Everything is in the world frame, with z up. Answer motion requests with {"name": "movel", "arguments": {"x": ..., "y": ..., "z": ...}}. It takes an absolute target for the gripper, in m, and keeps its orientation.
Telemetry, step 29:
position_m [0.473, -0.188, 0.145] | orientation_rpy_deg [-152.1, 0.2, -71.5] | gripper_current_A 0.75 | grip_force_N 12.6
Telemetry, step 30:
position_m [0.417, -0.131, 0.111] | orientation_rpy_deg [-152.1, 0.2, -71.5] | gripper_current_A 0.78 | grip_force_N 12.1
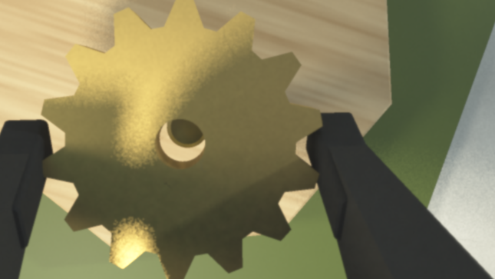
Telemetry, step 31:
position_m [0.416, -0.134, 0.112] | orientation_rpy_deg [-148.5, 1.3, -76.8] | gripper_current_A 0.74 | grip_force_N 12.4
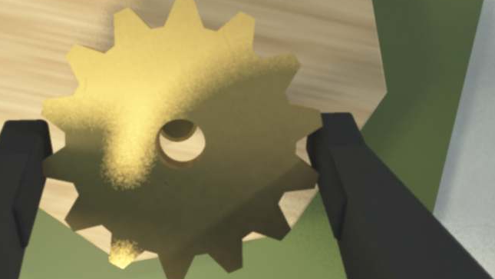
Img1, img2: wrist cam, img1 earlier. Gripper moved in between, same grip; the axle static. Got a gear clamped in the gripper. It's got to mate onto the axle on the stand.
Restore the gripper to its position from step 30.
{"name": "movel", "arguments": {"x": 0.417, "y": -0.131, "z": 0.111}}

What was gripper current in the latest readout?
0.74 A

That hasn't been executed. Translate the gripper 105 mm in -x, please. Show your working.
Now at [0.416, -0.134, 0.112]
Move by [-0.105, 0.000, 0.000]
x: 0.416 - 0.105 = 0.311
y: -0.134 + 0.000 = -0.134
z: 0.112 + 0.000 = 0.112
So: {"name": "movel", "arguments": {"x": 0.311, "y": -0.134, "z": 0.112}}
